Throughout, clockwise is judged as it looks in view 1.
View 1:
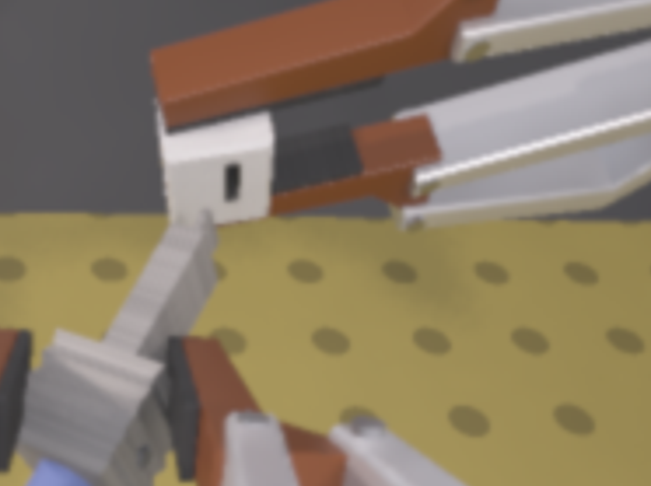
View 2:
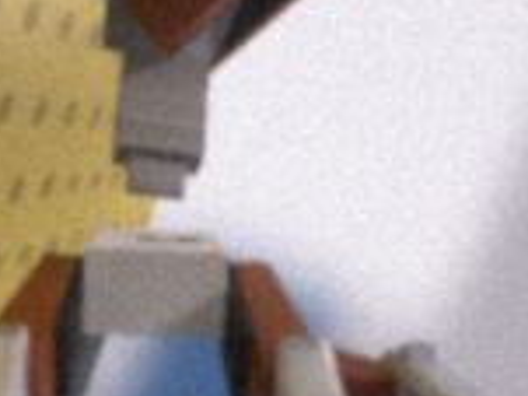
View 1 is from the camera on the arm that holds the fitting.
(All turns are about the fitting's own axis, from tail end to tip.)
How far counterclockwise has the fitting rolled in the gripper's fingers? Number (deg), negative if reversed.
19.1
